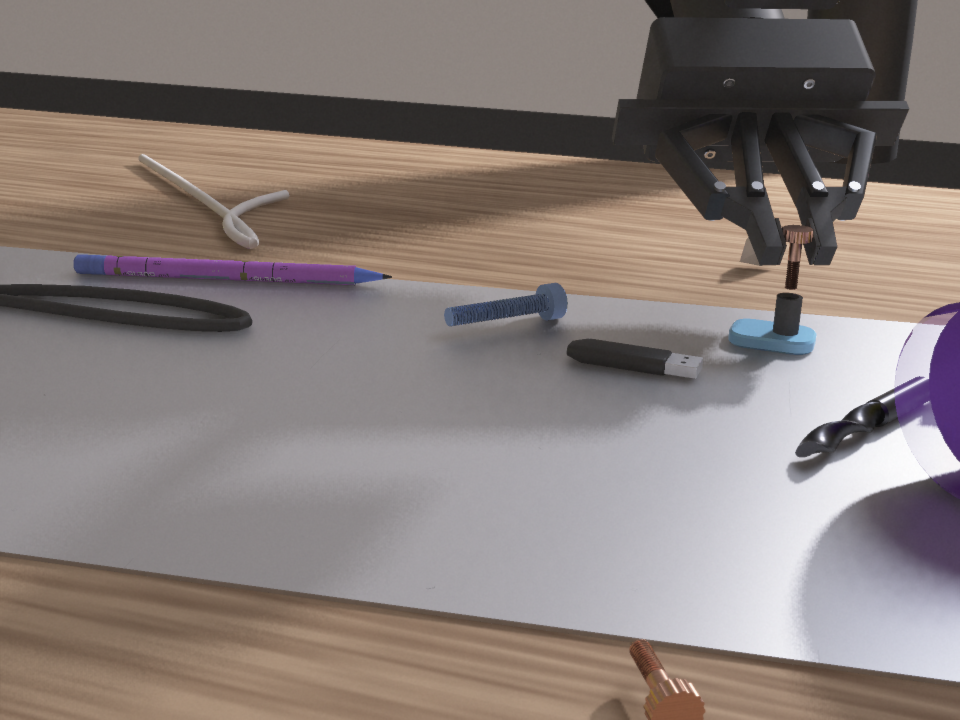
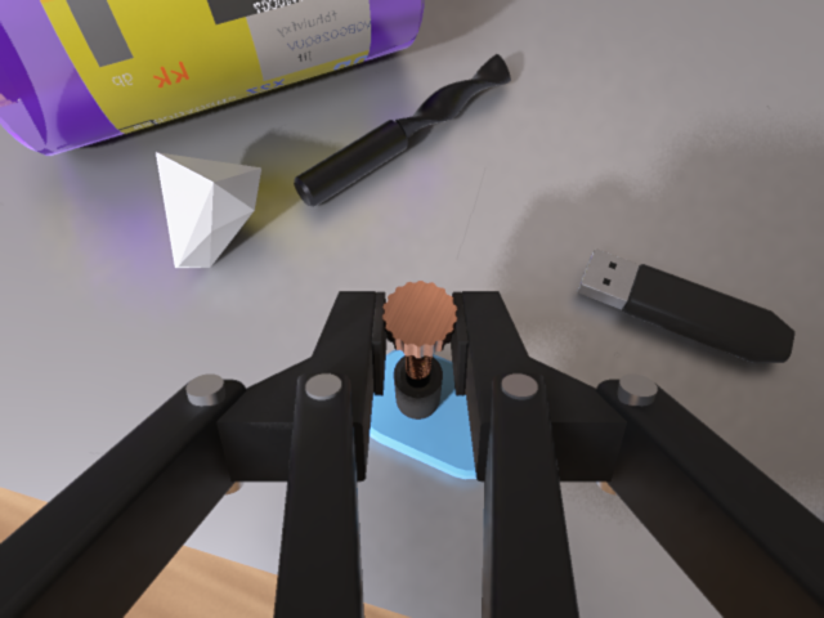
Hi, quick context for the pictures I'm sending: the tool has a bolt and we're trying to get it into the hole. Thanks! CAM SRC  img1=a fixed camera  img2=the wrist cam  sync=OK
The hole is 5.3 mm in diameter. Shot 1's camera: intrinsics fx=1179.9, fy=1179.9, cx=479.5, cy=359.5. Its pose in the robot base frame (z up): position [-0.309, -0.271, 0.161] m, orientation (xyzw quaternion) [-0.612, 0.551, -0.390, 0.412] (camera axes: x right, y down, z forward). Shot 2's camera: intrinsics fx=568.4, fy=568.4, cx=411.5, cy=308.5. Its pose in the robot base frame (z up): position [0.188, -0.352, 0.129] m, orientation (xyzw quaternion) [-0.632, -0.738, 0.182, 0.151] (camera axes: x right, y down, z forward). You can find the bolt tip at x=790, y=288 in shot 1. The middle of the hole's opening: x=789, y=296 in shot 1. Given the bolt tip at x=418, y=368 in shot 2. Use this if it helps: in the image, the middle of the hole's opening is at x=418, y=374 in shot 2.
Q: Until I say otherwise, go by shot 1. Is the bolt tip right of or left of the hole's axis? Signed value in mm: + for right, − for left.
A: 0
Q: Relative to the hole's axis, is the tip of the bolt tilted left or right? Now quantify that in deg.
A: Right, 0.4°
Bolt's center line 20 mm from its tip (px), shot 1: x=796, y=239
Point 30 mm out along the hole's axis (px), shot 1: x=798, y=222
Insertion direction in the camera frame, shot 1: [-0.02, 0.93, 0.36]
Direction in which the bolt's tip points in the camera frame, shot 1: [-0.02, 0.93, 0.36]
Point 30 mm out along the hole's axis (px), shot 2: x=418, y=306
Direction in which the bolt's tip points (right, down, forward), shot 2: [0.00, 0.46, 0.89]
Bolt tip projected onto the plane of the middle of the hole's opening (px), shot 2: x=418, y=374
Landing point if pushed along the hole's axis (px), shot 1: x=789, y=296
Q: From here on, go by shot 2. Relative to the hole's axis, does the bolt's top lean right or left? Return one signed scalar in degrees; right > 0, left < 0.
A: +0.4
